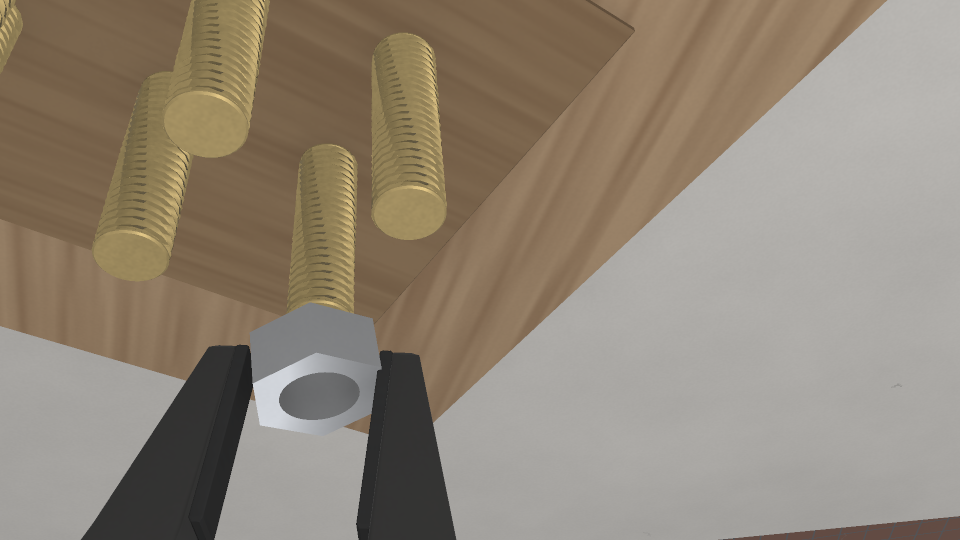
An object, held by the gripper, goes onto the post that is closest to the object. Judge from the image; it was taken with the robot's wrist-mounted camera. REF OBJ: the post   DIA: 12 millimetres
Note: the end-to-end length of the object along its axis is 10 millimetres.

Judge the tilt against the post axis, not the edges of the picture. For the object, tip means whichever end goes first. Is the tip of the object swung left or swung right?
It's swung left.
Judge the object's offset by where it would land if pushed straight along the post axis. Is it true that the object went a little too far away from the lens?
No
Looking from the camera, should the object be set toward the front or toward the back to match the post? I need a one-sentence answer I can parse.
It should be set toward the back.
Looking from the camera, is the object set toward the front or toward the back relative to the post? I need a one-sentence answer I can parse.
It is set toward the front.
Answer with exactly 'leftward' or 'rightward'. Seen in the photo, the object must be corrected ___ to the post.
rightward
